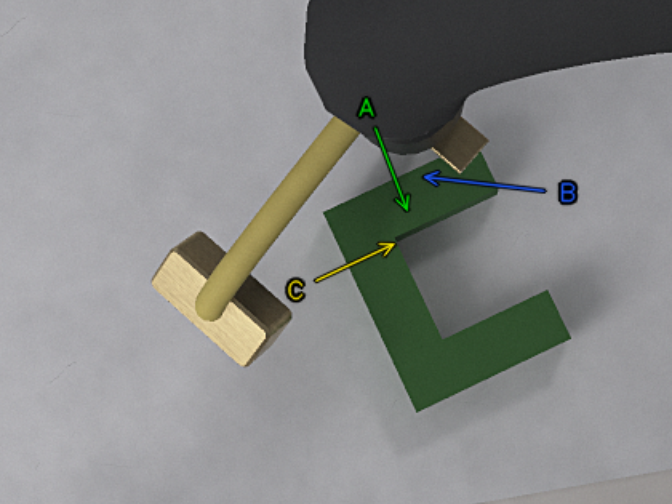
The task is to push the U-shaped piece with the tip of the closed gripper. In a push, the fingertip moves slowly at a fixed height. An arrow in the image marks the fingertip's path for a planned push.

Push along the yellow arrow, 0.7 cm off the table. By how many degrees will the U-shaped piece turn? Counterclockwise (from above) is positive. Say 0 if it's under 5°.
-20
